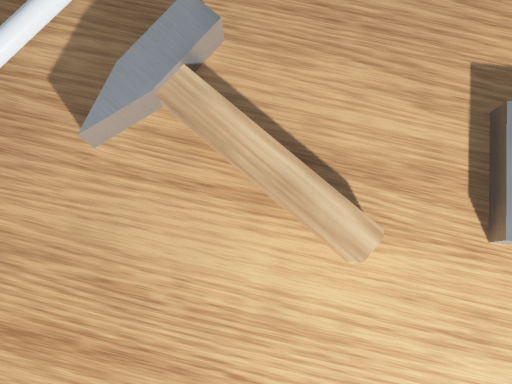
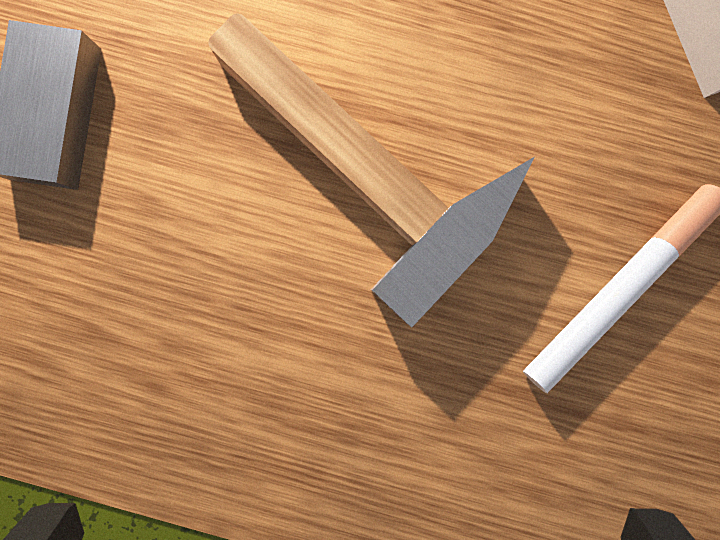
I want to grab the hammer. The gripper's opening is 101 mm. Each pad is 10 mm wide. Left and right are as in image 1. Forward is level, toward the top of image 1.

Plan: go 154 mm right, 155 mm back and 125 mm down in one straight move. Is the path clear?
Yes.
